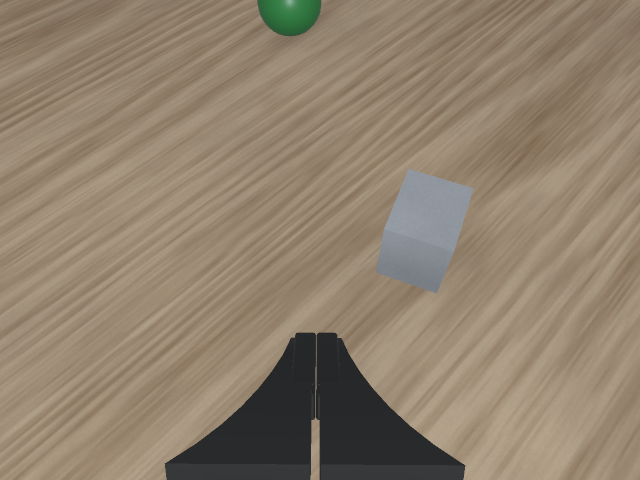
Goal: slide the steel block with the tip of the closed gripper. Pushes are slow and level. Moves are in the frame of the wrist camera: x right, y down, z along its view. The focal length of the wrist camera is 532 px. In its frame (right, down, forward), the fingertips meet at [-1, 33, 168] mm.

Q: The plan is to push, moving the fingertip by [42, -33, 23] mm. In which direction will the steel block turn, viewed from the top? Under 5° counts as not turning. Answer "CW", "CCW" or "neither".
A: CCW
